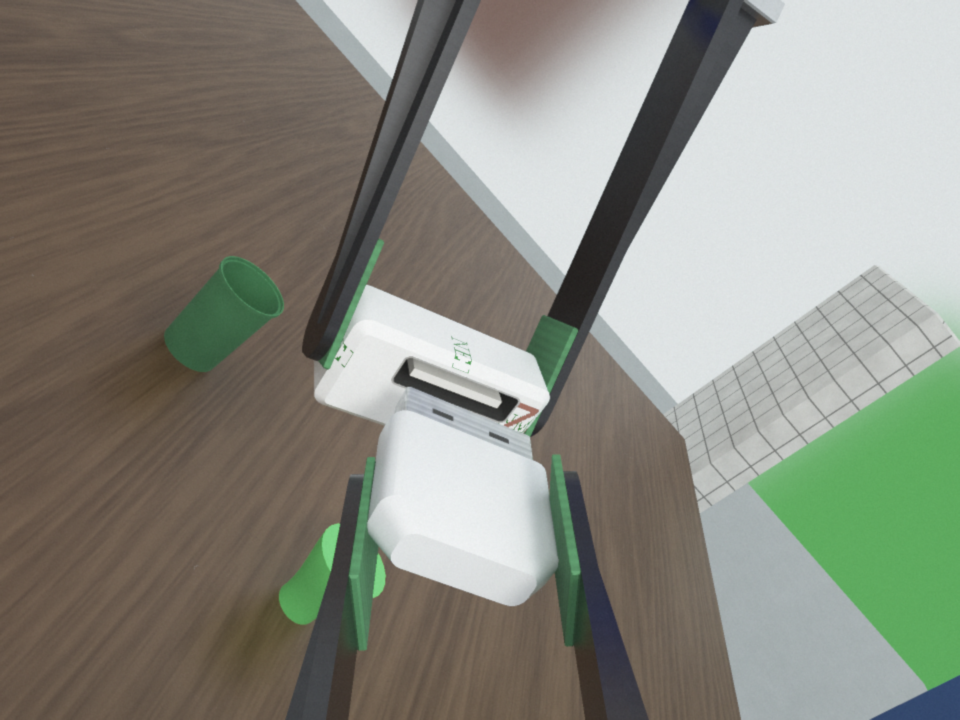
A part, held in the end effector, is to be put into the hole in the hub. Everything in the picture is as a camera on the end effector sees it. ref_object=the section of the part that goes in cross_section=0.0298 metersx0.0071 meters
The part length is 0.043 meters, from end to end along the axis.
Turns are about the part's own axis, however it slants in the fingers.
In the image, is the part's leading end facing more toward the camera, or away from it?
away
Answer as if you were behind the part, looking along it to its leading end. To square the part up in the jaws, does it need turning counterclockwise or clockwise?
counterclockwise
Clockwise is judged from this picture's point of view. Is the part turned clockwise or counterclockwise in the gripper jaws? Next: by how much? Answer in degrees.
27 degrees clockwise
